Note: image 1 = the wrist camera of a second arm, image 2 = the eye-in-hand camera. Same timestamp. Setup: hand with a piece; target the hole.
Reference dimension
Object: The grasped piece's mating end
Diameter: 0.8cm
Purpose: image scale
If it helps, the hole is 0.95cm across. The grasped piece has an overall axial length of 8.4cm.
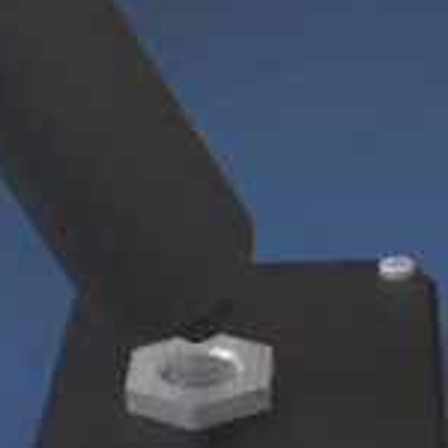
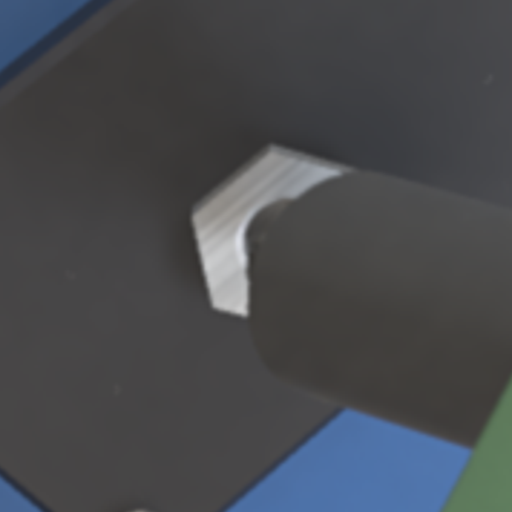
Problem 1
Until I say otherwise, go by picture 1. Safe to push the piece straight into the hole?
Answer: Not yet. Tilt the piece's rear end 19° to the right and 24° away from the viewer, pivoting on its tip. Shift the piece 1.0 mm to the left and 1.2 mm toward the viewer. Then push it straight in.
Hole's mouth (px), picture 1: (199, 367)
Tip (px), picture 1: (204, 318)
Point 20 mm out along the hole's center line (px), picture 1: (189, 220)
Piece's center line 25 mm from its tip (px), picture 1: (124, 194)
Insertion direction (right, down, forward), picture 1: [0.07, 0.91, 0.40]
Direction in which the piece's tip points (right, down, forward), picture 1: [0.40, 0.61, 0.69]
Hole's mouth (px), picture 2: (290, 242)
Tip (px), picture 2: (277, 262)
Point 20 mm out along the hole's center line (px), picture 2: (301, 303)
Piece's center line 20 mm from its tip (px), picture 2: (398, 299)
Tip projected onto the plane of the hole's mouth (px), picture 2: (275, 244)
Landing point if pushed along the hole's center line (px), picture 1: (207, 362)
